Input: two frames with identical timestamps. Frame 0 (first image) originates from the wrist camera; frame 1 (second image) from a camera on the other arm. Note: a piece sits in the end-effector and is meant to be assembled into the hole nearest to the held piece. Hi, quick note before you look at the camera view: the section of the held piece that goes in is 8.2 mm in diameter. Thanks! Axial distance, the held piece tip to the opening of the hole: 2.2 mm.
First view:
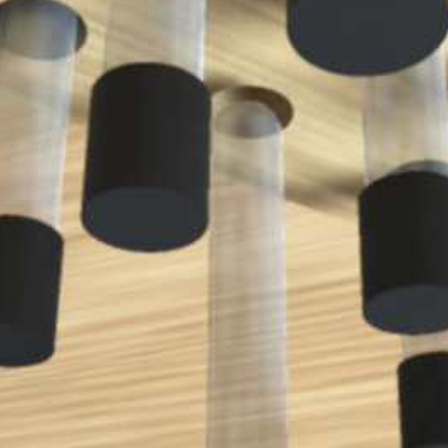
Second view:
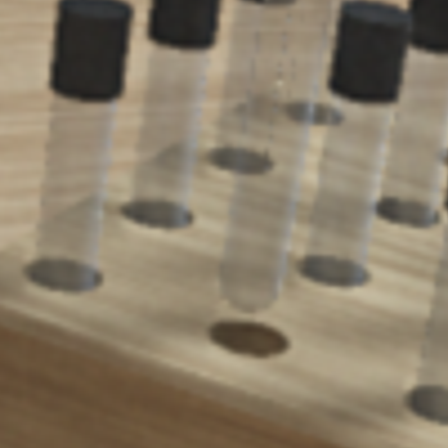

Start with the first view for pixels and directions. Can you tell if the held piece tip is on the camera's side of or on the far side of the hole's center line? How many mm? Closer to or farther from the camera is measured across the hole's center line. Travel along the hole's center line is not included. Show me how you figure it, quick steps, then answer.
The first view: leading end at (246, 107), hole at (248, 113)
The second view: leading end at (244, 308), hole at (248, 338)
Let g be the gap along the axis, d the offset away from the first view's camera, and s the offset to the right in the first view
s ≈ -0.3 mm
In the first view it looks -0.7 mm out along the axis: 0.81 g + 0.59 d = -0.7
In the second view it looks 3.6 mm out along the axis: 0.9 g - 0.42 d + 0.09 s = 3.6
Solving: g = 2.1 mm, d = -4.1 mm
So: 4.1 mm to the camera's side
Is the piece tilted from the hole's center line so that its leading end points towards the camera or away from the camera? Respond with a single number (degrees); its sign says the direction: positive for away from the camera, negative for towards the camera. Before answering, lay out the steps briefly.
Leading end at (246, 107)
30 mm back along its center line: (246, 347)
If it were straight, that would be at (244, 343)
The difference has a component of 4.2 px away from the camera
At about 4.07 px/mm, that's 4.2 / 4.07 = 1.0 mm
Its back end leans asin(1.0 / 30) = 2° that way, so its leading end points towards the camera
So: -2
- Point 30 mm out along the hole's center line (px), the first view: (246, 341)
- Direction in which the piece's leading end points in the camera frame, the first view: [0.00, -0.90, 0.44]
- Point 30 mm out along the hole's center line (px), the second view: (283, 119)
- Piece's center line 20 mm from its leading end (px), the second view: (269, 168)
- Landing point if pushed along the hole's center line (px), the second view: (242, 323)
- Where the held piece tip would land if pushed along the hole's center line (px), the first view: (246, 92)
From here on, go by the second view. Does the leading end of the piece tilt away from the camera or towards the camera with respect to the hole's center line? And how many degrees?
2° away
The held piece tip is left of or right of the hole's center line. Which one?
Left
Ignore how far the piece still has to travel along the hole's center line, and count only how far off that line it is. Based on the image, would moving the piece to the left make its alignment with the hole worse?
Yes
